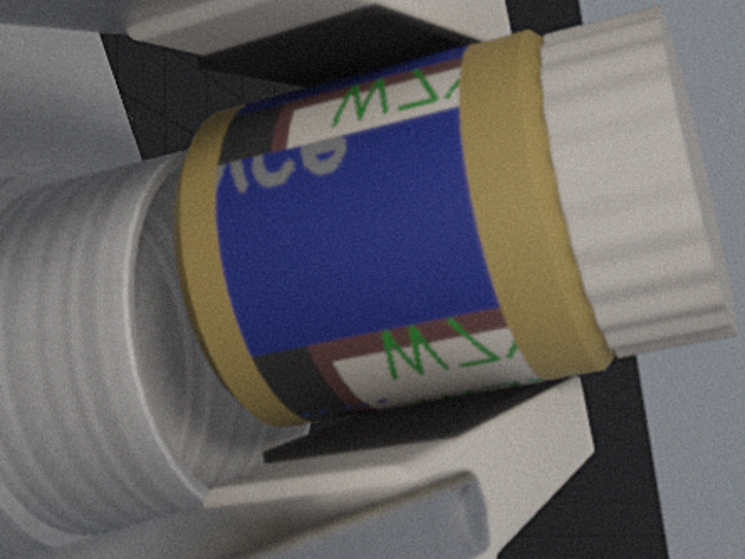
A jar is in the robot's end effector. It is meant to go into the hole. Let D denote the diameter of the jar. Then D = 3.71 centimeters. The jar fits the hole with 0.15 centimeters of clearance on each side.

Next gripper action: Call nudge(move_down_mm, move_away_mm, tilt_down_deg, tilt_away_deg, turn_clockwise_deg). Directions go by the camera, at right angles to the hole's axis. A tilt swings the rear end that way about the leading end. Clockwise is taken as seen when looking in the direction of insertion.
nudge(6.2, 1.5, 1, -2, 0)

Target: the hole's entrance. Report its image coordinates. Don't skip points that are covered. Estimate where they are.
[234, 325]

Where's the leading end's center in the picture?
[249, 268]

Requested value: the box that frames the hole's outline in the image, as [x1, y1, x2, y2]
[134, 160, 311, 500]

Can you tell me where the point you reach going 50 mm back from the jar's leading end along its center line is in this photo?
[676, 173]

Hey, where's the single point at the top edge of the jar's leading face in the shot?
[222, 130]

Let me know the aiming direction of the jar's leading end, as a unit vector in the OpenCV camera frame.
[-0.94, 0.22, 0.25]

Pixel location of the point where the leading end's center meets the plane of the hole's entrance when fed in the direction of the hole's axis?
[218, 274]
